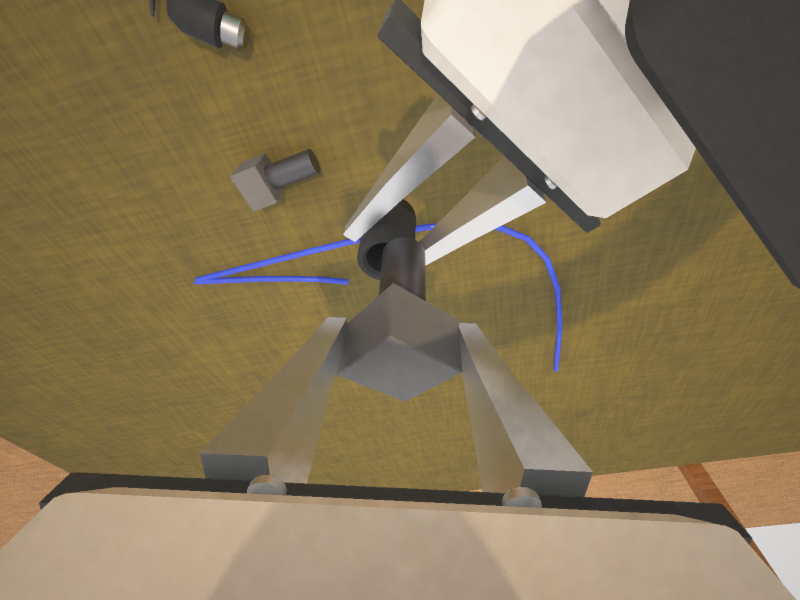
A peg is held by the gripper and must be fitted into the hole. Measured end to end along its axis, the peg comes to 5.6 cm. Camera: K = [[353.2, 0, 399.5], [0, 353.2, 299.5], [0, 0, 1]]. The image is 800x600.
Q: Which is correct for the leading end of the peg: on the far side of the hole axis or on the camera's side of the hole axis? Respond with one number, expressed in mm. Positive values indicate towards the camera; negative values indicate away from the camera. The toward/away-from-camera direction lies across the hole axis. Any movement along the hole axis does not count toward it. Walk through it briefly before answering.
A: Tip at (404, 254), hole at (386, 260)
Gap along the axis ≈ 2.5 mm
Pushed straight in, it lands at (404, 250)
Its miss has a component of 12.2 px towards the camera
Scale that way ≈ 1.78 px/mm
Offset = 12.2 / 1.78 = 6.9 mm
=> +6.9

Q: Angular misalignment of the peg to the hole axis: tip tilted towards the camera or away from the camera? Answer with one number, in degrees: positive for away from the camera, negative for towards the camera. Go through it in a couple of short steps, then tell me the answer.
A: Tip at (404, 254)
50 mm back along its center line: (399, 358)
If it were straight, that would be at (399, 358)
The difference has a component of 0.0 px away from the camera
At about 1.68 px/mm, that's 0.0 / 1.68 = 0.0 mm
Its rear end leans asin(0.0 / 50) = 0° that way
=> 0

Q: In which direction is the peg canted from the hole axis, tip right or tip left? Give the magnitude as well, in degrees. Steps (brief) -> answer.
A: Tip at (404, 254)
50 mm back along its center line: (399, 358)
If it were straight, that would be at (399, 358)
The difference has a component of 0.0 px left
At about 3.15 px/mm, that's 0.0 / 3.15 = 0.0 mm
Its rear end leans asin(0.0 / 50) = 0° that way
=> 0°
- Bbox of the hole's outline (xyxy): [365, 244, 406, 275]
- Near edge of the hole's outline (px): (386, 245)
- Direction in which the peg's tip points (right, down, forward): [0.04, -0.75, 0.66]
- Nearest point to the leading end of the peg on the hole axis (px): (385, 264)
